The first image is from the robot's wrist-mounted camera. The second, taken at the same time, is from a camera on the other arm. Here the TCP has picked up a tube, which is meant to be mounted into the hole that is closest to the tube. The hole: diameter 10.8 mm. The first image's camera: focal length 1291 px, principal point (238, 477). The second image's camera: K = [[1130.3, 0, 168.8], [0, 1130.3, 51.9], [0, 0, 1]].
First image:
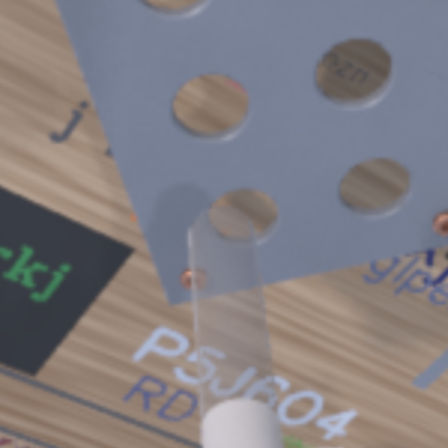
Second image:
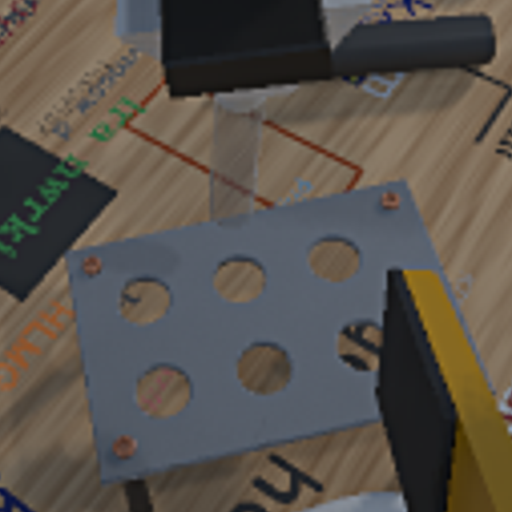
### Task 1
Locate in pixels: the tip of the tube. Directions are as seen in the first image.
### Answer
(221, 231)
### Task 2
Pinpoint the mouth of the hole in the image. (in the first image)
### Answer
(211, 109)
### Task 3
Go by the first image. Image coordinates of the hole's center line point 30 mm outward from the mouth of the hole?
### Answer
(225, 251)
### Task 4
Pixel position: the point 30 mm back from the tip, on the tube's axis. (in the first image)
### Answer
(236, 387)
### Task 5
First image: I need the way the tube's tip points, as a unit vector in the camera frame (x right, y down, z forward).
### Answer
[-0.07, -0.72, 0.69]
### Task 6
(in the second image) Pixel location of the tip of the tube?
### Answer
(230, 211)
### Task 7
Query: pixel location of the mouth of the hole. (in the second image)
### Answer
(239, 278)
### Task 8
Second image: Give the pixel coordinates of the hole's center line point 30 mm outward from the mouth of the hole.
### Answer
(234, 198)
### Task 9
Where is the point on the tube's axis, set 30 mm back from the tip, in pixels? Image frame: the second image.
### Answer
(238, 116)
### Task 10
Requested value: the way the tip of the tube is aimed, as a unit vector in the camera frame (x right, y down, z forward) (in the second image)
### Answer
[0.00, 0.66, 0.75]
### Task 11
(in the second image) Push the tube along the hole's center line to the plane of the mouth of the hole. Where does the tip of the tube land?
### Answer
(235, 277)
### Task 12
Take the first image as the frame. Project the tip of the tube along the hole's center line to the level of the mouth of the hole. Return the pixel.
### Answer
(210, 114)
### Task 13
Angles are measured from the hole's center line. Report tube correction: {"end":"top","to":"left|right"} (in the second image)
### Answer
{"end":"top","to":"left"}
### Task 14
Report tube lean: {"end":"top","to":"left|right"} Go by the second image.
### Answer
{"end":"top","to":"right"}
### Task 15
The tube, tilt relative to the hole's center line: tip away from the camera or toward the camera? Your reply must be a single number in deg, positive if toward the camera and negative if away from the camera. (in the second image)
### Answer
0
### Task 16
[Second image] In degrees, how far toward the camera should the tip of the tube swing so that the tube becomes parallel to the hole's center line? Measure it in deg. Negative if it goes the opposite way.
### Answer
0
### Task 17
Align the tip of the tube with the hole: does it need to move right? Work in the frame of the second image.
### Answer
yes
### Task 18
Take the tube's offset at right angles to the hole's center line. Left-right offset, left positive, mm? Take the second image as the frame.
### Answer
0.8 mm
